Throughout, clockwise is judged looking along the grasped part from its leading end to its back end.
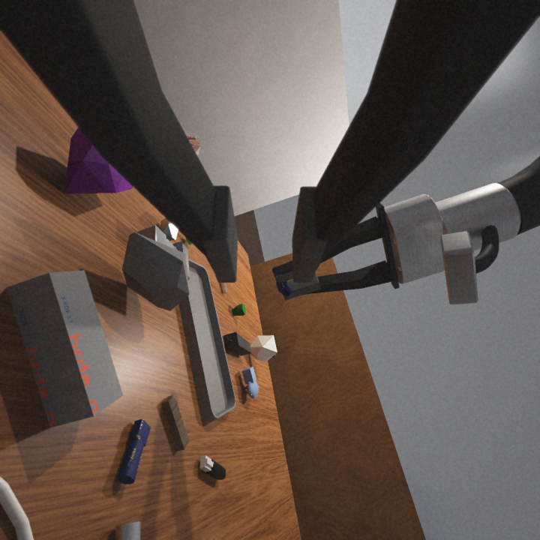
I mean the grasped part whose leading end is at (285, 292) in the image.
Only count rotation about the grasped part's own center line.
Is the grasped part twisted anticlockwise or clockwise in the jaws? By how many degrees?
28° anticlockwise

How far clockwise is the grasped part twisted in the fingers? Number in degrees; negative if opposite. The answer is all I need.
-28
